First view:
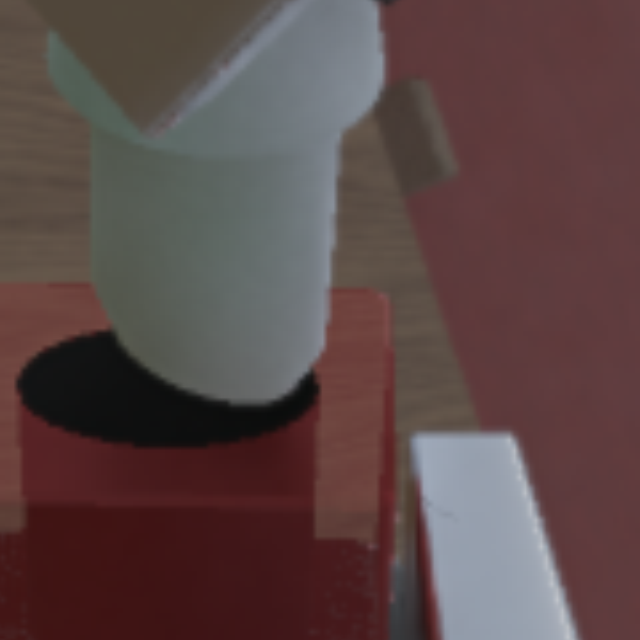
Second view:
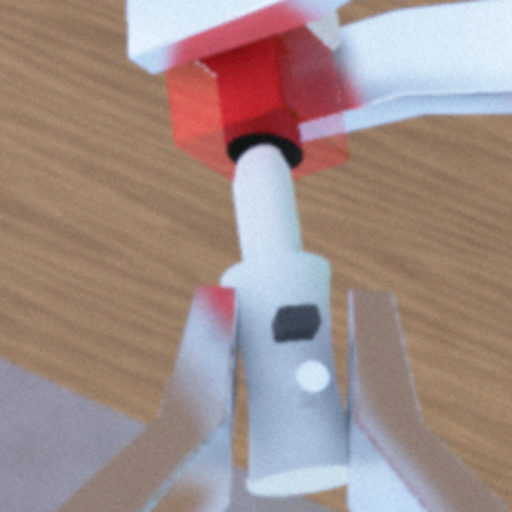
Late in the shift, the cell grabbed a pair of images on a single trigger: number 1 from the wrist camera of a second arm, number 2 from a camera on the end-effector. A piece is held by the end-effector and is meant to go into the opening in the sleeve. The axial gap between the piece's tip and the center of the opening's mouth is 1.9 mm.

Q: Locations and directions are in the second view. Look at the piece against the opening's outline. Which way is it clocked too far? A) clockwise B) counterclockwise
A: A

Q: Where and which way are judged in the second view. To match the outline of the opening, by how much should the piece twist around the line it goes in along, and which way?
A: Anticlockwise, 37°.

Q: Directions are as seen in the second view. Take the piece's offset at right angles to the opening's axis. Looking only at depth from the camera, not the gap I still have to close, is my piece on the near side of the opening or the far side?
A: It's on the near side.

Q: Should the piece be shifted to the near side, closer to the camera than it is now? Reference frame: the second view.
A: No

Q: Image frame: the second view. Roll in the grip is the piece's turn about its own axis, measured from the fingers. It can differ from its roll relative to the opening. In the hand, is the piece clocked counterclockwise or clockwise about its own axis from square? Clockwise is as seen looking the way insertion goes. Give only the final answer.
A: clockwise

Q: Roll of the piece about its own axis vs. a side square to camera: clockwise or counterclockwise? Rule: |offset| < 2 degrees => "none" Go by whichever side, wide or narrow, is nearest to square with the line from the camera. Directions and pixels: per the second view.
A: clockwise

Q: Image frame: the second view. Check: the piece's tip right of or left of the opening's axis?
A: left

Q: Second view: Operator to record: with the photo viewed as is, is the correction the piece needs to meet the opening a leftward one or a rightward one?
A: Rightward

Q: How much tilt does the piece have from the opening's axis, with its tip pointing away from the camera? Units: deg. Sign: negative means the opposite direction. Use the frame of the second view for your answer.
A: 2

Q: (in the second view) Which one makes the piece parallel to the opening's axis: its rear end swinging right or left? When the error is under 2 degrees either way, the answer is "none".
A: none

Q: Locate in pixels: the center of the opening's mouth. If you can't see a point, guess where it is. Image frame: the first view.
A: (168, 385)

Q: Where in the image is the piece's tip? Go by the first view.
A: (204, 349)

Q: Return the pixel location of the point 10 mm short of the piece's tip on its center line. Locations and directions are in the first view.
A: (211, 170)

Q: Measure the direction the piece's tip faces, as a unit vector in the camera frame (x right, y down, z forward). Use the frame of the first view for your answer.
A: [-0.02, 0.72, 0.69]

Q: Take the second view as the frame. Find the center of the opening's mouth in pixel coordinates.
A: (265, 153)

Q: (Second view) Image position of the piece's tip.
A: (259, 163)

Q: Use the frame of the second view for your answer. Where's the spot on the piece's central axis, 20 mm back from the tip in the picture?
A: (280, 307)

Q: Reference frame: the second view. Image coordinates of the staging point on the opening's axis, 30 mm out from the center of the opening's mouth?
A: (297, 372)

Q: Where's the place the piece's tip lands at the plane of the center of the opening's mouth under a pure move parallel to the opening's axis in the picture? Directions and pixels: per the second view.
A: (257, 150)

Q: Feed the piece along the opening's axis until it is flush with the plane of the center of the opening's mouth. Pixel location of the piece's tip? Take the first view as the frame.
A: (204, 381)

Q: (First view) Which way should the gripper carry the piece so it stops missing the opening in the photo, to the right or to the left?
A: It should carry it to the left.
